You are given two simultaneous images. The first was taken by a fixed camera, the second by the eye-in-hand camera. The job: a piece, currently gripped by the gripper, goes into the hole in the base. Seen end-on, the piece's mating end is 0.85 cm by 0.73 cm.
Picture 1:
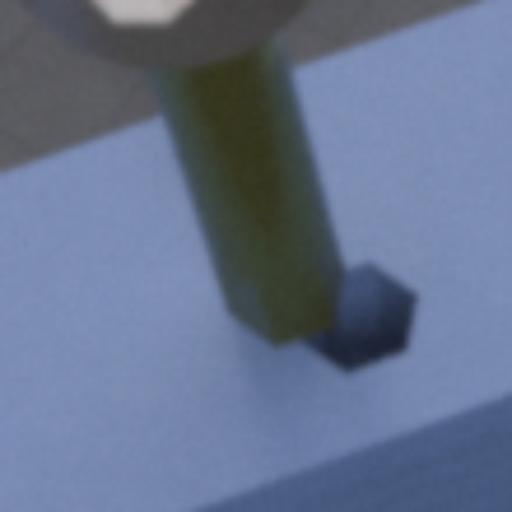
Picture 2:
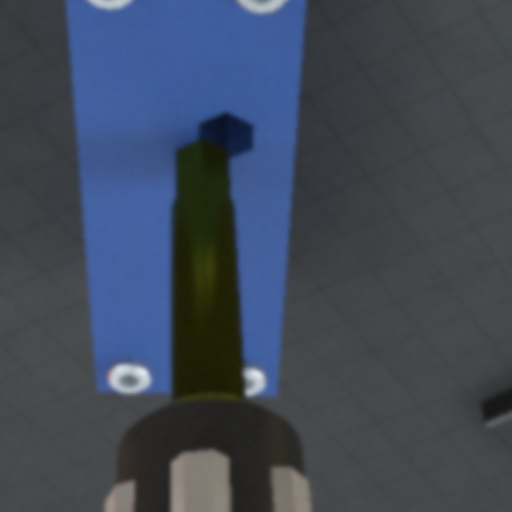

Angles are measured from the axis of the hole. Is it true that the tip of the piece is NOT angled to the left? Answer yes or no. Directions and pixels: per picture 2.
no
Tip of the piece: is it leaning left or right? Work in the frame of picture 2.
Left.
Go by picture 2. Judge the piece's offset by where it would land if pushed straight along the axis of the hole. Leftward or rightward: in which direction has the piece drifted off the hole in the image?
Leftward
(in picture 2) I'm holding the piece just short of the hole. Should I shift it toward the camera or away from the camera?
I should shift it toward the camera.
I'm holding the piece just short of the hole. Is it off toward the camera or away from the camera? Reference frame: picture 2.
It's off away from the camera.
